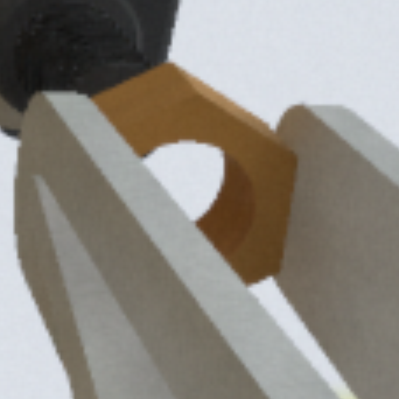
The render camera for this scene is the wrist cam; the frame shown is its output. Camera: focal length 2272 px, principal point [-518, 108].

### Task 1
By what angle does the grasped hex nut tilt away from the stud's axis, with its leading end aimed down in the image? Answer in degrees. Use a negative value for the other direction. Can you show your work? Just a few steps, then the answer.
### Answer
Leading end at [153, 172]
10 mm back along its center line: [187, 217]
If it were straight, that would be at [193, 224]
The difference has a component of 6.8 px up in the image
At about 12.39 px/mm, that's 6.8 / 12.39 = 0.5 mm
Its tail end leans asin(0.5 / 10) = 3° that way, so its leading end points down in the image
So: 3

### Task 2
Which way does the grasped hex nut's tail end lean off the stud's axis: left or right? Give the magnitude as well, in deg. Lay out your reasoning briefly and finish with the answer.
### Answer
Leading end at [153, 172]
10 mm back along its center line: [187, 217]
If it were straight, that would be at [193, 224]
The difference has a component of 6.8 px left
At about 13.38 px/mm, that's 6.8 / 13.38 = 0.5 mm
Its tail end leans asin(0.5 / 10) = 3° that way, so its leading end points right
So: 3° left

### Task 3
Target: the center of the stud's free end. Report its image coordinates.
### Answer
[116, 117]

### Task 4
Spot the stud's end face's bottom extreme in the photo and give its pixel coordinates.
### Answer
[110, 170]

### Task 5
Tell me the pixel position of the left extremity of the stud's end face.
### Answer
[58, 117]

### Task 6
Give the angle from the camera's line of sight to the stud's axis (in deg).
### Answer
27

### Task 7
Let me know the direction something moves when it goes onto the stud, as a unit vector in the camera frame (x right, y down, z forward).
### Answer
[-0.02, -0.36, 0.93]

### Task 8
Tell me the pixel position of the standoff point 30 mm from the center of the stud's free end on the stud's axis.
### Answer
[234, 272]

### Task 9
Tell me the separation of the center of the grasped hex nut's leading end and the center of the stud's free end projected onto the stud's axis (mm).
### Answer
10.9

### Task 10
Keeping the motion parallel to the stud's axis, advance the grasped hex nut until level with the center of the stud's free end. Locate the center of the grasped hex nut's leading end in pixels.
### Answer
[115, 121]
